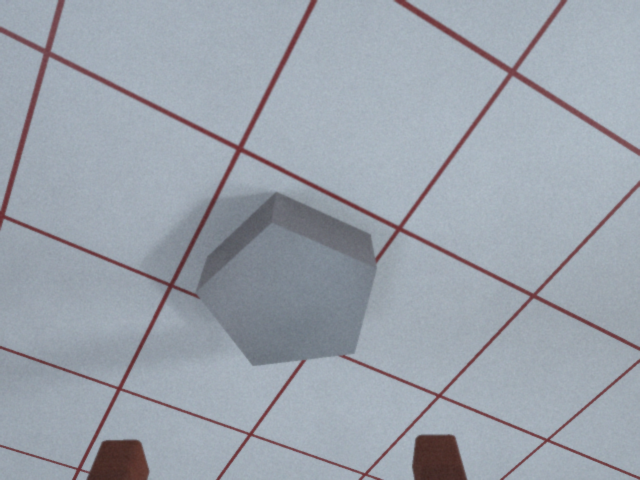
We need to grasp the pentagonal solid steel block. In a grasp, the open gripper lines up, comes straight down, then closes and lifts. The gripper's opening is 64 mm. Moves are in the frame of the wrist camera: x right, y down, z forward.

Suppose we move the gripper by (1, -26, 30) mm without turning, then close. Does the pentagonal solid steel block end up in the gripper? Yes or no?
Yes

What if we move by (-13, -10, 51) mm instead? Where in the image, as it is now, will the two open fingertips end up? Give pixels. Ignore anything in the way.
(156, 363) and (346, 359)

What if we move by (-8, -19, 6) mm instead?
(120, 370) and (375, 366)
